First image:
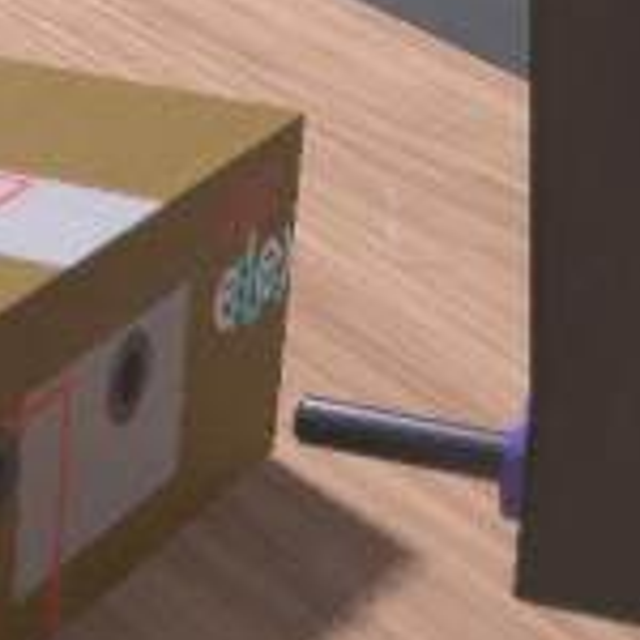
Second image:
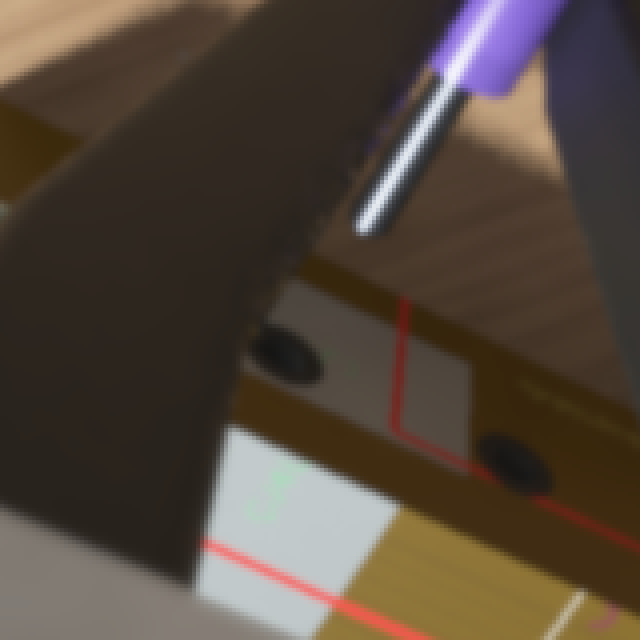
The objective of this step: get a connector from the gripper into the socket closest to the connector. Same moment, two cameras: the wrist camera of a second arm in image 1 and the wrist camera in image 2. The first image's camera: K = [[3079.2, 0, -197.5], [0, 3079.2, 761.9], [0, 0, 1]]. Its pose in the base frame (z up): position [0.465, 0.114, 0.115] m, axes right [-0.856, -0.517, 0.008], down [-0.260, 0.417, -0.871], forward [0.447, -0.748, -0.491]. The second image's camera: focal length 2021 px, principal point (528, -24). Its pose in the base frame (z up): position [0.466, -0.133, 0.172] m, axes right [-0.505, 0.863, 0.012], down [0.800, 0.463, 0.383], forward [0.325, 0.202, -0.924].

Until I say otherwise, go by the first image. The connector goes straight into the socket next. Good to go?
Yes. It's lined up and straight, so push it straight in.
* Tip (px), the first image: (298, 418)
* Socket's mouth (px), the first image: (129, 377)
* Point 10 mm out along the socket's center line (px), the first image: (242, 403)
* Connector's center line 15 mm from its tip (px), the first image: (481, 453)
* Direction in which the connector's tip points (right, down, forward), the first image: [-0.87, -0.23, 0.44]
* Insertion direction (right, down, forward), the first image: [-0.86, -0.26, 0.45]
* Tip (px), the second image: (365, 226)
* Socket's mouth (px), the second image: (283, 354)
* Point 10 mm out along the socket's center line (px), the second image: (336, 269)
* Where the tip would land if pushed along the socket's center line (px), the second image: (284, 354)
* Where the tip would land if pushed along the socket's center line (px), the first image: (128, 379)

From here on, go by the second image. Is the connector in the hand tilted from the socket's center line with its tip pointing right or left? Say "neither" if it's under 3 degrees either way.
neither
